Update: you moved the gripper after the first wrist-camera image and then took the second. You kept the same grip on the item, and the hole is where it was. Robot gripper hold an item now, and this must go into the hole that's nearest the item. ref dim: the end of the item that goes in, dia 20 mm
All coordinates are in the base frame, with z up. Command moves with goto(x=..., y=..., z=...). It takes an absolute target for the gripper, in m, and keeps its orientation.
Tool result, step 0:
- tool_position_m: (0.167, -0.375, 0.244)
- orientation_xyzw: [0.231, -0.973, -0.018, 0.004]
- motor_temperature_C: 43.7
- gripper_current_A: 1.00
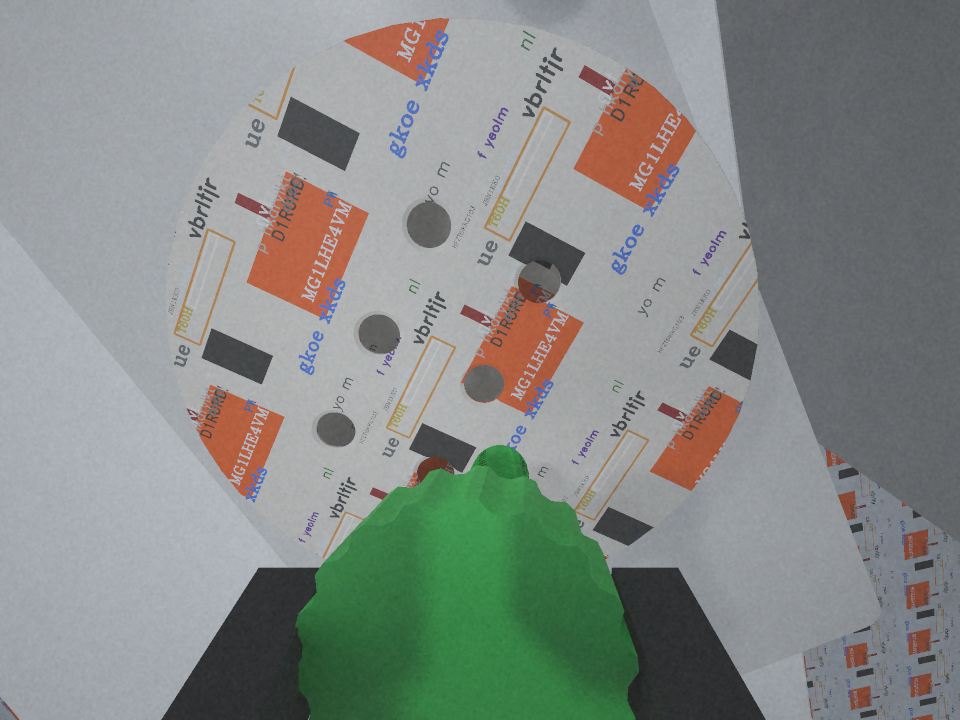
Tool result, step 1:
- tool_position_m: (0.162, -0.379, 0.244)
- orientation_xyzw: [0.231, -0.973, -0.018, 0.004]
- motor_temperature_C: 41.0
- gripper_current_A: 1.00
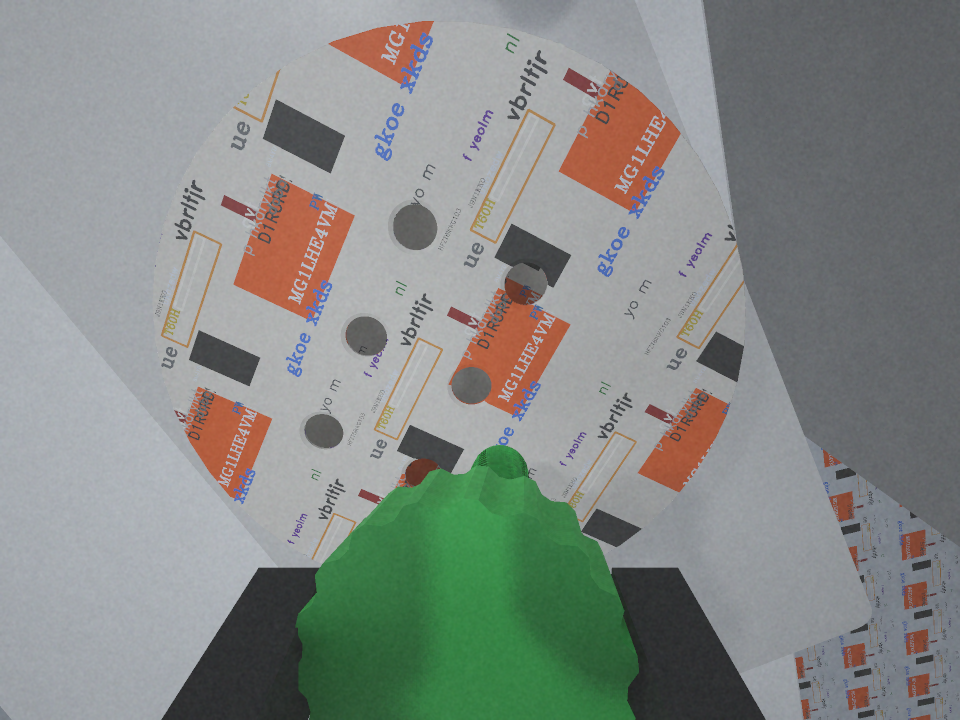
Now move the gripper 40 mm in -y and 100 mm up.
goto(x=0.162, y=-0.419, z=0.344)
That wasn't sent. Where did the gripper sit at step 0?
(0.167, -0.375, 0.244)
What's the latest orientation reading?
[0.231, -0.973, -0.018, 0.004]
